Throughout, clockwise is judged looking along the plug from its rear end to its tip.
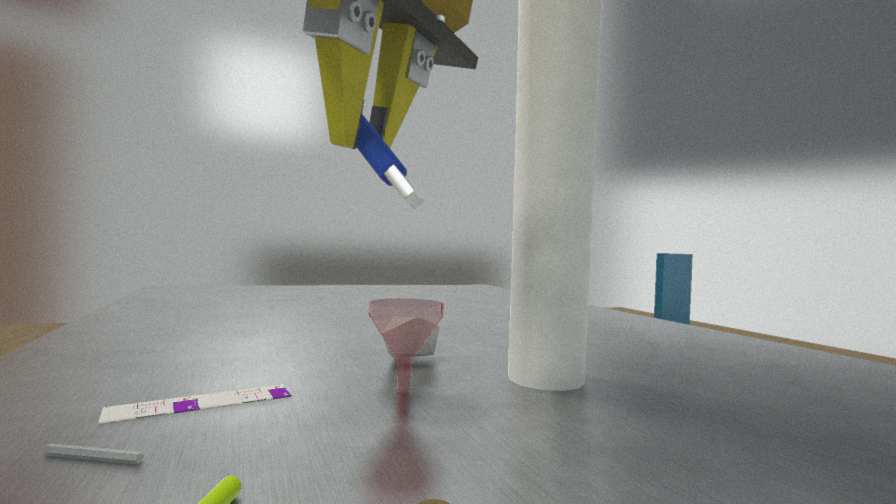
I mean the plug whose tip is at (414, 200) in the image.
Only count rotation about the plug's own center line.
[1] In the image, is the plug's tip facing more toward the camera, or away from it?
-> toward

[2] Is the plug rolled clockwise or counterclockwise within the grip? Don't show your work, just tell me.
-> counterclockwise

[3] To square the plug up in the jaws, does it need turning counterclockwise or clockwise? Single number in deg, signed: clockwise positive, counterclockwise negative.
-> 17
